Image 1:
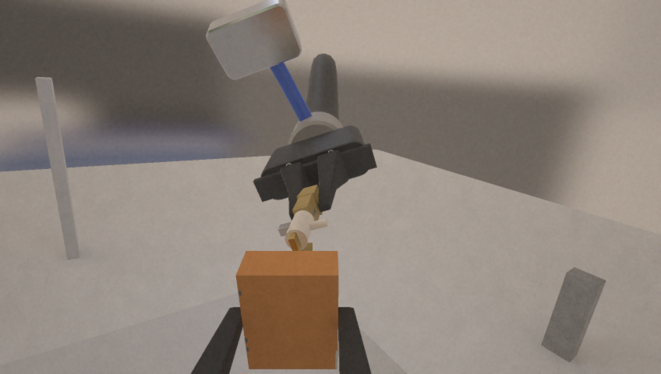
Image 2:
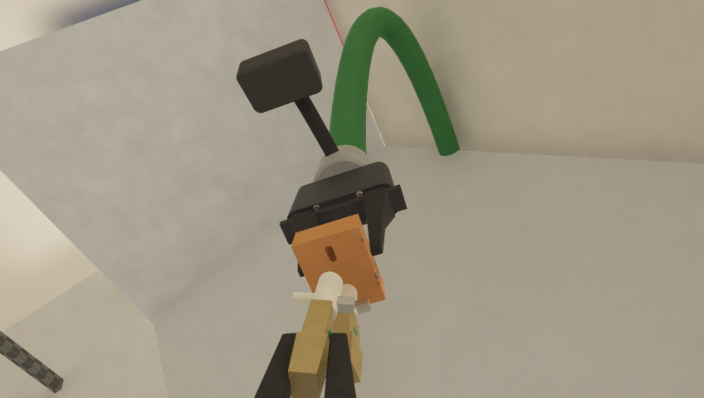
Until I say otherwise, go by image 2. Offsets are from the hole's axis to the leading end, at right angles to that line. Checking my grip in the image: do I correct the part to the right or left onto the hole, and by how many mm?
Left, 2 mm
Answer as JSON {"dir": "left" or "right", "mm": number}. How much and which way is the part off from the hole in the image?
{"dir": "right", "mm": 2}
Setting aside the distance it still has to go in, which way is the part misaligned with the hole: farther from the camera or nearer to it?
Nearer
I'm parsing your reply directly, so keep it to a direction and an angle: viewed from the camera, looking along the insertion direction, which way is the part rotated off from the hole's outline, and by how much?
clockwise 18°
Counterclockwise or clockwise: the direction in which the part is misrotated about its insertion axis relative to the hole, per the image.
clockwise
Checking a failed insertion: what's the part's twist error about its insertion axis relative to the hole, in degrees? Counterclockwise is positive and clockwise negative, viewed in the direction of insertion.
-18°
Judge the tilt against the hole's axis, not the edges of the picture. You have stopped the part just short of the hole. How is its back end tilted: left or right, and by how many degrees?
Left, 6°
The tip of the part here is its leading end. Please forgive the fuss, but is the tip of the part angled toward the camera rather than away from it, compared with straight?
Yes
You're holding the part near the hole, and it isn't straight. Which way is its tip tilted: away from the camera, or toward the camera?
toward
